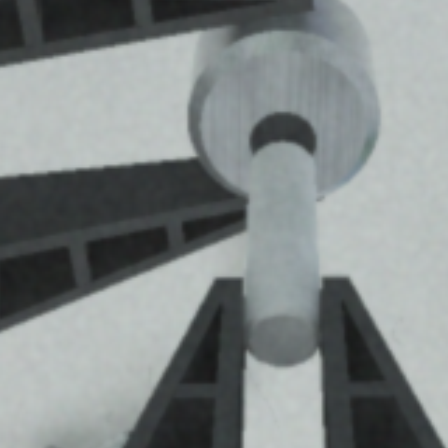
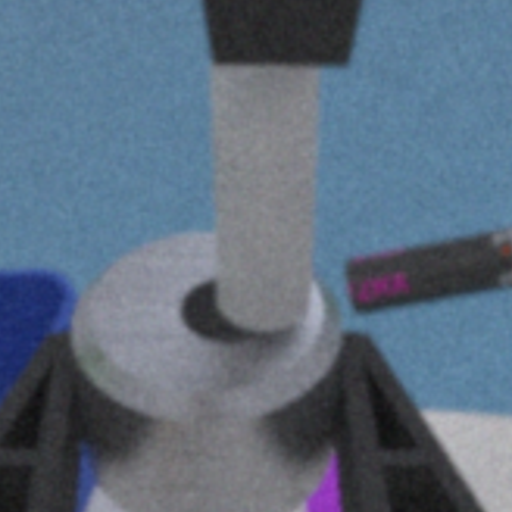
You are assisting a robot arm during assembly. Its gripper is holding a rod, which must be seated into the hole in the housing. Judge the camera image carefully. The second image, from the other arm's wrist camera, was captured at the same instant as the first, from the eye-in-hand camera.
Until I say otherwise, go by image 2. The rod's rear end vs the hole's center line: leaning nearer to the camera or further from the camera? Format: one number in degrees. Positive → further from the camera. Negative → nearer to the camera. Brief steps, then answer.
If it were straight, the rod would be seen about 47° from end-on
It's seen about 47° from end-on
Its rear end leans 47 - 47 = 0°
Final answer: 0

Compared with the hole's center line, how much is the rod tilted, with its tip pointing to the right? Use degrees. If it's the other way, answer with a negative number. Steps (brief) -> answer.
Tip at [264, 304]
30 mm back along its center line: [264, 91]
If it were straight, that would be at [267, 90]
The difference has a component of 2.8 px to the left
At about 9.75 px/mm, that's 2.8 / 9.75 = 0.3 mm
Its rear end leans asin(0.3 / 30) = 1° that way, so its tip points to the right
Final answer: +1

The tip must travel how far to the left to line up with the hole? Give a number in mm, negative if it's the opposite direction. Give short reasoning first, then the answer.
Tip at [264, 304], hole at [227, 309]
Gap along the axis ≈ 1.1 mm
Pushed straight in, it lands at [264, 311]
Its miss has a component of 36.8 px to the right
Scale that way ≈ 8.4 px/mm
Offset = 36.8 / 8.4 = 4.4 mm
Final answer: +4.4

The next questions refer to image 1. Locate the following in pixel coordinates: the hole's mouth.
[283, 142]

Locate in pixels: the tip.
[282, 168]

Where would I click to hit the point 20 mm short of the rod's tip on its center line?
[282, 231]

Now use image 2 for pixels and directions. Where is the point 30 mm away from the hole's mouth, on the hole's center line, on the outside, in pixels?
[225, 97]

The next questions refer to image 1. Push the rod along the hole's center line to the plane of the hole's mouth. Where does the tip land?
[282, 164]
